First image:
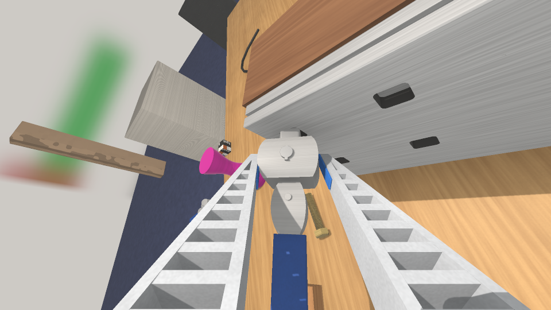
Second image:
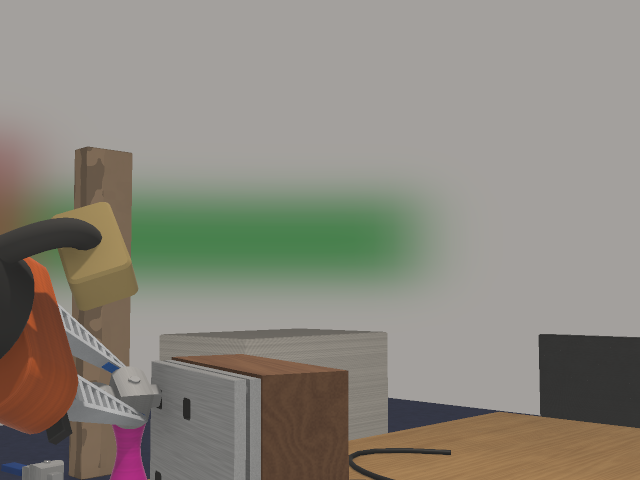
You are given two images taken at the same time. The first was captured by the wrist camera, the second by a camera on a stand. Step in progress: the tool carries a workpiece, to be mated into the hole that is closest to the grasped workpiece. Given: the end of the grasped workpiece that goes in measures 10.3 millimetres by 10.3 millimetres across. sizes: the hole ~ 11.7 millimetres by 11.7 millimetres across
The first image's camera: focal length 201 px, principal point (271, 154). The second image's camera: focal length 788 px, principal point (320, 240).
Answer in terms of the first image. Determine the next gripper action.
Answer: Roll the workpiece 32° anticlockwise, as seen from its tail end. Move the workpiece 1.3 mm to the right and 1.7 mm away from the viewer. Then guide it straight in.

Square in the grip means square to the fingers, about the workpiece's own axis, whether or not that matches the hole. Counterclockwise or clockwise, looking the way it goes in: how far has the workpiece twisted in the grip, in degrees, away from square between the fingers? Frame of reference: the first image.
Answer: counterclockwise, 13 degrees
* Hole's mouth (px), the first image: (293, 134)
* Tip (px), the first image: (291, 133)
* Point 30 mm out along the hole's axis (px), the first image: (291, 189)
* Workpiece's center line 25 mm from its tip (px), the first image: (290, 178)
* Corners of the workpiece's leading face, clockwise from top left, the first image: (280, 129), (299, 127), (301, 137), (283, 138)
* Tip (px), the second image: (158, 395)
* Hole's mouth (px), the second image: (159, 398)
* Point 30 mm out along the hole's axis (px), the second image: (109, 402)
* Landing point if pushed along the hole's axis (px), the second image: (159, 395)
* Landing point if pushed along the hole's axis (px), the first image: (291, 132)
